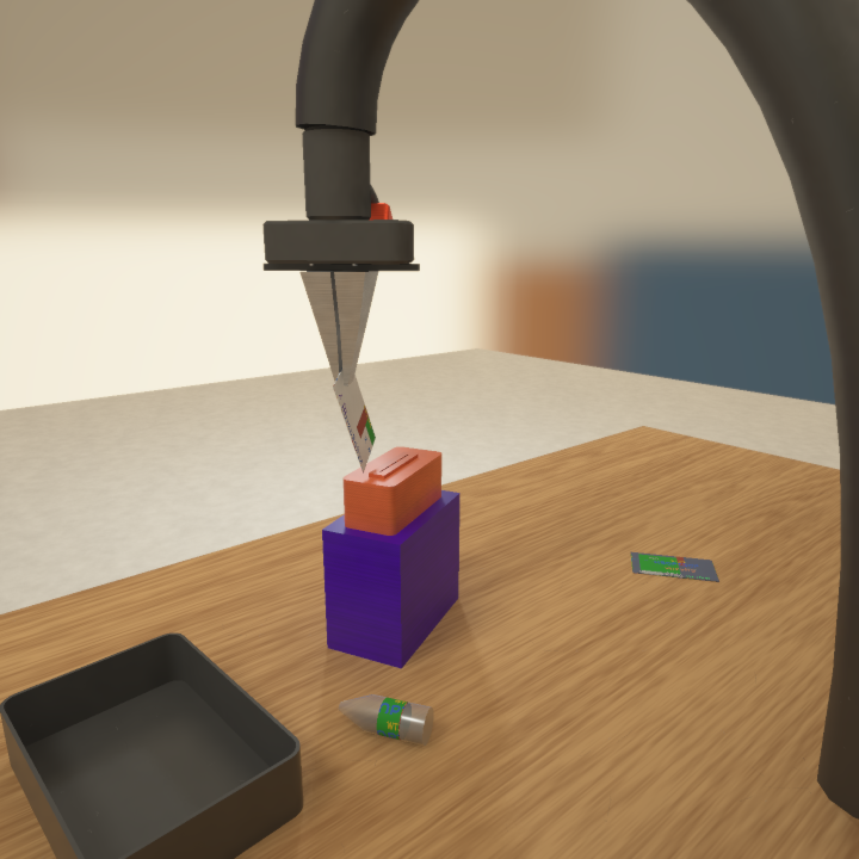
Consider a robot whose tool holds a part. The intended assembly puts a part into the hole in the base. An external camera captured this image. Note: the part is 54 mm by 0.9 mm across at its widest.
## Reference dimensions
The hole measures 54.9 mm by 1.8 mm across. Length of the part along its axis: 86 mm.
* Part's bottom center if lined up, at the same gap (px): (394, 452)
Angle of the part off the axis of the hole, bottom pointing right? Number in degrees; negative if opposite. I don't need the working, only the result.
14
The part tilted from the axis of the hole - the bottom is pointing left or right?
Right
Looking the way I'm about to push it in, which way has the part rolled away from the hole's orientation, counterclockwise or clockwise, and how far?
Counterclockwise, 15°.
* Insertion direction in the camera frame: [0.00, 0.96, 0.26]
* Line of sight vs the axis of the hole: 72°
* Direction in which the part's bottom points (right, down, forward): [0.23, 0.83, 0.52]
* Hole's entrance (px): (394, 463)
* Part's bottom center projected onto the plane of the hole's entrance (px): (369, 465)
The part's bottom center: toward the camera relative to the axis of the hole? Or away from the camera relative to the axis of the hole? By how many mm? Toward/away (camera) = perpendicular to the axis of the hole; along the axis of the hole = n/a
Hard to tell from this view: somewhere between 7.0 mm toward and 8.0 mm away. A closer look or another angle would help.
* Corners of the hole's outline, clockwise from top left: (379, 471), (406, 454), (408, 454), (381, 471)
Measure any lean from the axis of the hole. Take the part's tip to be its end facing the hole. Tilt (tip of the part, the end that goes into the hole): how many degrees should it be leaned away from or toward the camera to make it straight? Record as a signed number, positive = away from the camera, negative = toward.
-16°
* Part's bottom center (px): (369, 454)
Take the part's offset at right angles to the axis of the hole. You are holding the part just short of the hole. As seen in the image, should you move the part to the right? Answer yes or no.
Yes
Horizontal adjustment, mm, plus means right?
22.1 mm
